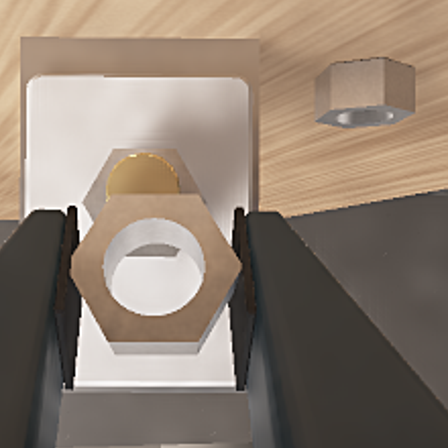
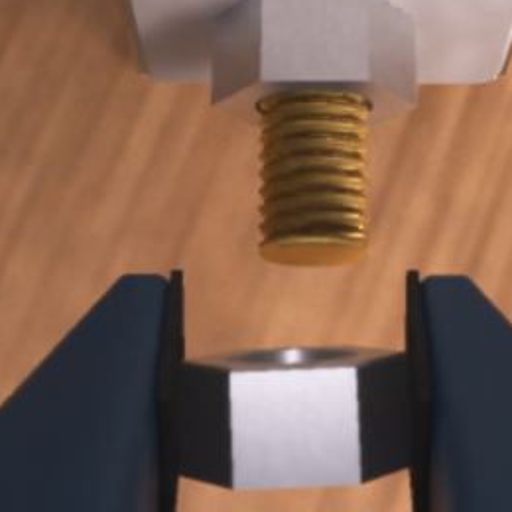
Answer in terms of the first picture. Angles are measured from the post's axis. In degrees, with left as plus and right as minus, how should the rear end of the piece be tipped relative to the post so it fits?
-2°
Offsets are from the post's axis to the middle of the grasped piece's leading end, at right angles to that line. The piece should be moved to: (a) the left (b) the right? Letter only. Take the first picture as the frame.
a
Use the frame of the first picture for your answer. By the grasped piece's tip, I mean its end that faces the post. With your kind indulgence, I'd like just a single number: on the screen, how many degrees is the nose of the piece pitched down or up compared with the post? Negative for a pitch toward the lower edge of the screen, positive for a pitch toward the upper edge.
-14°
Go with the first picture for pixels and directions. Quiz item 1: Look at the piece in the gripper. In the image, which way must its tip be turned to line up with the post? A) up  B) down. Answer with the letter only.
A
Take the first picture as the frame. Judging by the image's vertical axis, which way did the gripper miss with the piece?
Down
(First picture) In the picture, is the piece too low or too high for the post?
It's too low in the picture.
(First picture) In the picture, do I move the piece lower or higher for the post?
Move it higher in the picture.
